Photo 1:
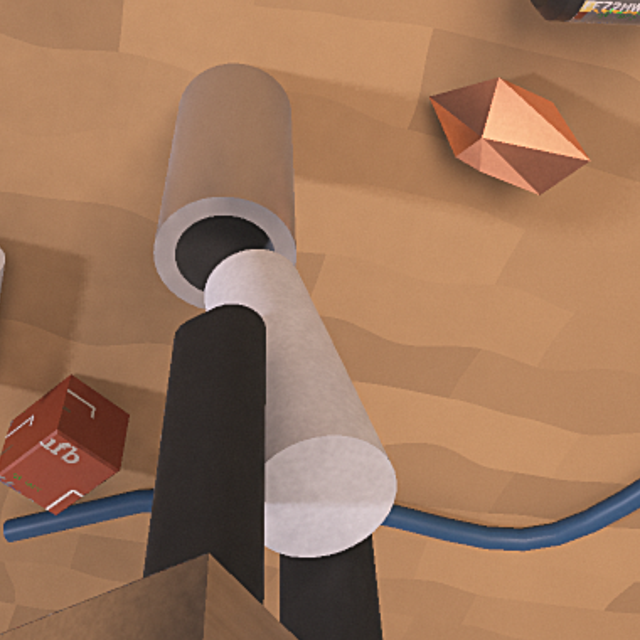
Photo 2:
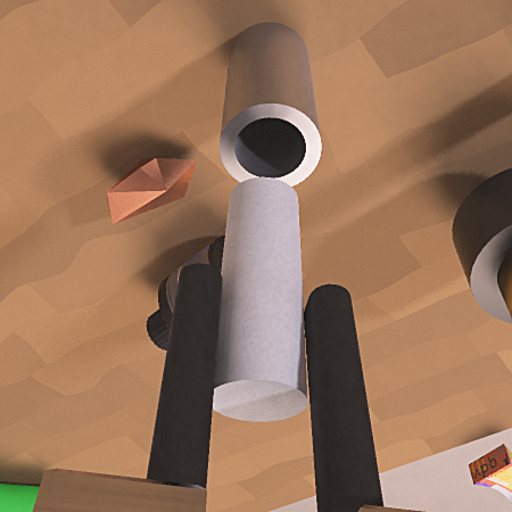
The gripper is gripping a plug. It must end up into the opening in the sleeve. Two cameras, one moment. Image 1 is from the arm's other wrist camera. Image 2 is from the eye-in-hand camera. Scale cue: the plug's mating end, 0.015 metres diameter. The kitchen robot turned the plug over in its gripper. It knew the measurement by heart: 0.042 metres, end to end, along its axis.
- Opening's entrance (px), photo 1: (225,256)
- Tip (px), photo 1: (253,293)
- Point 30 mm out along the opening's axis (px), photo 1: (215,396)
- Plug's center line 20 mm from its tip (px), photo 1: (280,374)
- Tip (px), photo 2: (263,200)
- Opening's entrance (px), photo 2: (270,149)
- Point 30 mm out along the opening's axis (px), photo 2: (271,238)
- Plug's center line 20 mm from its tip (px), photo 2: (261,283)
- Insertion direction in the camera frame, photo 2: [0.00, -0.57, 0.82]
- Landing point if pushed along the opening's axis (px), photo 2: (263,168)
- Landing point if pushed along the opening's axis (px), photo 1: (254,244)

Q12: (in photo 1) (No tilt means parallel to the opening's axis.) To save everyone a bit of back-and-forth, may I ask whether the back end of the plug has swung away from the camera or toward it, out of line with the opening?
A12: Toward

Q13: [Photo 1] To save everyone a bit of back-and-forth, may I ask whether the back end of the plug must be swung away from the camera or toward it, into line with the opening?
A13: Away

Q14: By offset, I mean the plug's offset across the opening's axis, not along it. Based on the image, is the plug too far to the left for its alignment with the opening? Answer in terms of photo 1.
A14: No

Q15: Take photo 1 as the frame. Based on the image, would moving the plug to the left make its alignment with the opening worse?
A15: No

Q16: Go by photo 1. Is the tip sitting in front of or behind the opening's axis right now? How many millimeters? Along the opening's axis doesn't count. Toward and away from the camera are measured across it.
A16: 2.6 mm in front

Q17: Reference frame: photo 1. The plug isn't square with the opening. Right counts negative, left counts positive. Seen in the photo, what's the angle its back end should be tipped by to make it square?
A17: 10°

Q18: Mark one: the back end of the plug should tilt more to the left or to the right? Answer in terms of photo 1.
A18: left

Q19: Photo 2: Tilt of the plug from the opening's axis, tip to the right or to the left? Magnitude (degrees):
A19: 1° right

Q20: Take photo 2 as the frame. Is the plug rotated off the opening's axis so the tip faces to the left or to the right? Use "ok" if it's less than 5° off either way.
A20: ok

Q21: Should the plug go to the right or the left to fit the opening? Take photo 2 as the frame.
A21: It should go to the right.

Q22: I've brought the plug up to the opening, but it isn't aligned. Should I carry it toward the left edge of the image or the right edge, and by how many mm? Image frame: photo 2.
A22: The right edge, 1.5 mm
